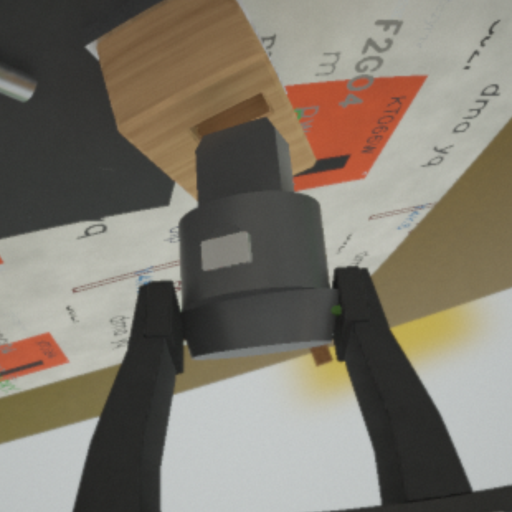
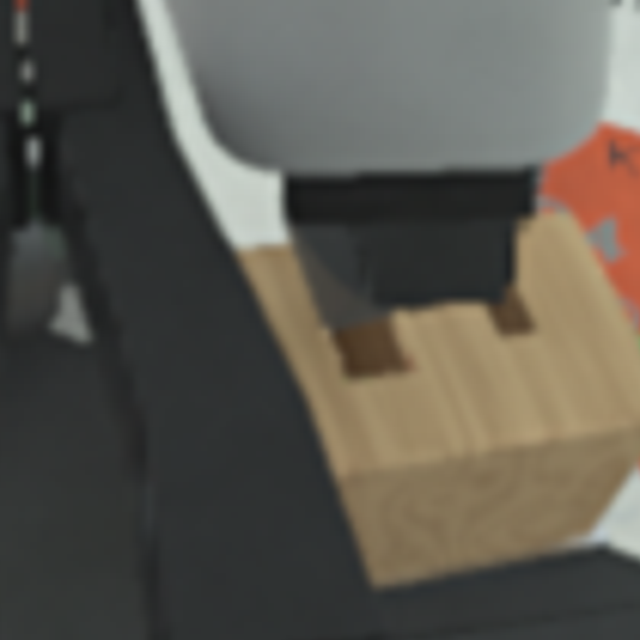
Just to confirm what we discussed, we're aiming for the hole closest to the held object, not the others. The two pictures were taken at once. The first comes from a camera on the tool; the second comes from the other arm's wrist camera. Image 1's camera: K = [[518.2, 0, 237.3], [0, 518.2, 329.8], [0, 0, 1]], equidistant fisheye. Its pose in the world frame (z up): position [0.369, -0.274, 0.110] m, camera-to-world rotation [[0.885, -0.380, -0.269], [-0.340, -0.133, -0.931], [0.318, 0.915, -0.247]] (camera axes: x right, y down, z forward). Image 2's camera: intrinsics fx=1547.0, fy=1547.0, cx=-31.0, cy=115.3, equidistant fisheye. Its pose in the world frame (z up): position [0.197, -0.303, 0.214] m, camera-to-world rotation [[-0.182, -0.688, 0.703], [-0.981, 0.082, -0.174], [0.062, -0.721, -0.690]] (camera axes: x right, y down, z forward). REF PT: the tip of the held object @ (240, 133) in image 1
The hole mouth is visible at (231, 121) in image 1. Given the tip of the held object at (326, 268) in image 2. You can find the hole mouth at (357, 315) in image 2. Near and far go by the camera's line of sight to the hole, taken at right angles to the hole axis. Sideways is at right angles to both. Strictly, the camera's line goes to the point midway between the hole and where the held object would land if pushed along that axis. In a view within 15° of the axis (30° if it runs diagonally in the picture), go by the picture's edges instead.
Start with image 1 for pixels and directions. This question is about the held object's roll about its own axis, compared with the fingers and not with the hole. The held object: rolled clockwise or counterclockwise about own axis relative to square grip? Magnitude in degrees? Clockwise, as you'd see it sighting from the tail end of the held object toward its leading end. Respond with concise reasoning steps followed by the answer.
Across its leading end, its midline runs from (210, 142) to (272, 123)
Square in the fingers, that would run from (206, 136) to (275, 130)
So it's rolled about 23° counterclockwise
Answer: 23° counterclockwise
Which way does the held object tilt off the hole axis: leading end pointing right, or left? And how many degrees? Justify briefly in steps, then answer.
Leading end at (240, 133)
50 mm back along its center line: (253, 288)
If it were straight, that would be at (300, 275)
The difference has a component of 48.3 px left
At about 3.65 px/mm, that's 48.3 / 3.65 = 13.2 mm
Its tail end leans asin(13.2 / 50) = 15° that way, so its leading end points right
Answer: 15° right
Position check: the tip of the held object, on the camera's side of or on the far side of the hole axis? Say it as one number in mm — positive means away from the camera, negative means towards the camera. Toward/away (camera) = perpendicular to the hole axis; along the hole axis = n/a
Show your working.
Image 1: leading end at (240, 133), hole at (231, 121)
Image 2: leading end at (326, 268), hole at (357, 315)
Let g be the gap along the axis, d the offset away from image 1's camera, and s the offset to the right in image 1
s ≈ 1.1 mm
In image 1 it looks 4.6 mm out along the axis: 0.81 g + 0.59 d = 4.6
In image 2 it looks -8.0 mm across the axis (right is positive): 0.88 d - 0.48 s = -8.0
Solving: g = 11.9 mm, d = -8.5 mm
Answer: -8.5
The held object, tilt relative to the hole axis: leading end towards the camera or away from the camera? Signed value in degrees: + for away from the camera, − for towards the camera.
-2
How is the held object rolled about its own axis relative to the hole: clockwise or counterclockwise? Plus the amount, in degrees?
6° counterclockwise
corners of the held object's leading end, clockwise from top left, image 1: (203, 135), (266, 116), (278, 131), (217, 148)
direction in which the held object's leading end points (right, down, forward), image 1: [-0.07, -0.98, 0.17]
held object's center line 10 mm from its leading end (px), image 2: (344, 242)
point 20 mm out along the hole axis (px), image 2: (385, 241)
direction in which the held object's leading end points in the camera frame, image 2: [-0.10, 0.51, 0.85]
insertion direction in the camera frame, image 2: [-0.06, 0.72, 0.69]
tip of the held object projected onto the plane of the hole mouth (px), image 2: (310, 311)
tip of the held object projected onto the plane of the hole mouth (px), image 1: (228, 105)
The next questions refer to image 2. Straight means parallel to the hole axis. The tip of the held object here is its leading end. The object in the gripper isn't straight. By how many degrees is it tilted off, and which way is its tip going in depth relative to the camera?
13°, tip away from the camera
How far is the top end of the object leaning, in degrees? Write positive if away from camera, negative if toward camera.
-13°
